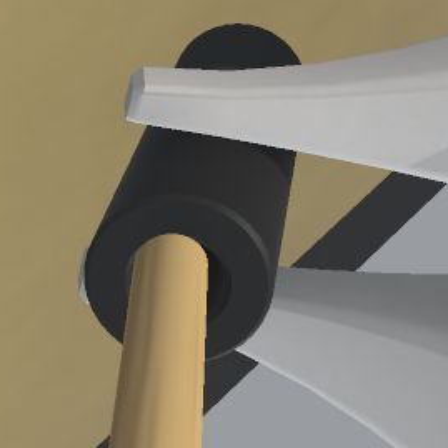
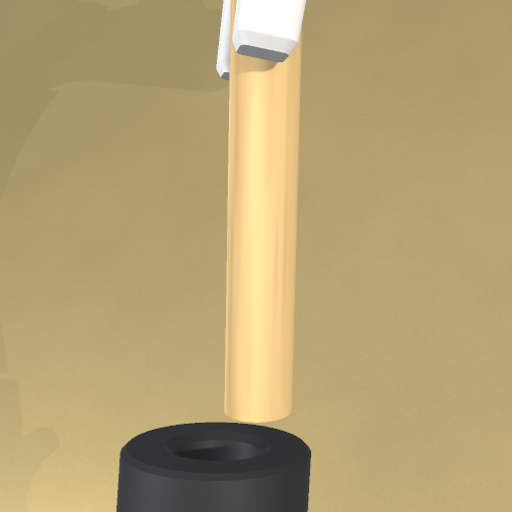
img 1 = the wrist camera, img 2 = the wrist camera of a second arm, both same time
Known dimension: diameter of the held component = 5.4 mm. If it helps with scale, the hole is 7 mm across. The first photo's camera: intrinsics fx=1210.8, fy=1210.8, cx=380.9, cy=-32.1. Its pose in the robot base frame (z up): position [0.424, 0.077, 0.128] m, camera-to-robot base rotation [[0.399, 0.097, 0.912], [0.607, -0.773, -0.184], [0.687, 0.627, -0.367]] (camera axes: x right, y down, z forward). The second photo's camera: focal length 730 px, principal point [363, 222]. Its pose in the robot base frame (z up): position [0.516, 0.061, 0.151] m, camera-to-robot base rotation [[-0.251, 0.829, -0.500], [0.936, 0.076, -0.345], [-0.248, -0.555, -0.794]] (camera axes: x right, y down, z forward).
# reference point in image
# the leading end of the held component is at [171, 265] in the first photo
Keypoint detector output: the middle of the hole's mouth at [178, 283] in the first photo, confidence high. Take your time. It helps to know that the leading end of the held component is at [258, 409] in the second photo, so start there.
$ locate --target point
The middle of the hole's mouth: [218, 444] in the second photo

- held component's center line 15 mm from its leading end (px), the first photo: [159, 399]
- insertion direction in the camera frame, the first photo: [0.00, -0.27, 0.96]
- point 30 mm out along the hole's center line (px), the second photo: [241, 65]
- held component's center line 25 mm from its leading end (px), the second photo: [265, 92]
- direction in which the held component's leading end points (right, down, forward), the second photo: [-0.03, 0.99, 0.11]
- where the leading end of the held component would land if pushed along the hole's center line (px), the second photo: [256, 443]
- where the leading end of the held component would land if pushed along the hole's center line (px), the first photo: [177, 247]

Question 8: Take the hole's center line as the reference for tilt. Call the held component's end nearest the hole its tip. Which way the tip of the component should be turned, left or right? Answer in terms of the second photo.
It should be turned to the left.

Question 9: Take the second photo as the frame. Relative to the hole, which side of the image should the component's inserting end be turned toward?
Left

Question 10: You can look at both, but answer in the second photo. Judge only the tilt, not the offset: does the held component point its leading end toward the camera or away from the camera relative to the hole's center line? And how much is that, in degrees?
away, 7°

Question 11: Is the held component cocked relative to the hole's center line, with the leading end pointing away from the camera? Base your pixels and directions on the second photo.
yes

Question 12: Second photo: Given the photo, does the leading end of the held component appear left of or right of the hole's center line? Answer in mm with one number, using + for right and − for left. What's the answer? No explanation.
3.0

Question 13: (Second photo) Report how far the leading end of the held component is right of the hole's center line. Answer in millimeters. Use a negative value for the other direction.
3.0

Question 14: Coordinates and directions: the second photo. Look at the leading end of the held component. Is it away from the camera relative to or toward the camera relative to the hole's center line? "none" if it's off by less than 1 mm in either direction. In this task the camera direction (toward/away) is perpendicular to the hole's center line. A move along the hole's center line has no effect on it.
none

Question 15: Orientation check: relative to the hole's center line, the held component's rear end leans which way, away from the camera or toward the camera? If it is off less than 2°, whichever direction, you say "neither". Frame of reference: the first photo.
neither

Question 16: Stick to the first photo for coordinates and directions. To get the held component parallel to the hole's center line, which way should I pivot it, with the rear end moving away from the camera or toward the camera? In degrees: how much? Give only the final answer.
toward, 1°

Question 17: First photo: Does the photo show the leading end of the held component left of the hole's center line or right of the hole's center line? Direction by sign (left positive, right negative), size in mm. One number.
0.9

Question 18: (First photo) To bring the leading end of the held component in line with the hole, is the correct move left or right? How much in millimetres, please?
right, 0.9 mm
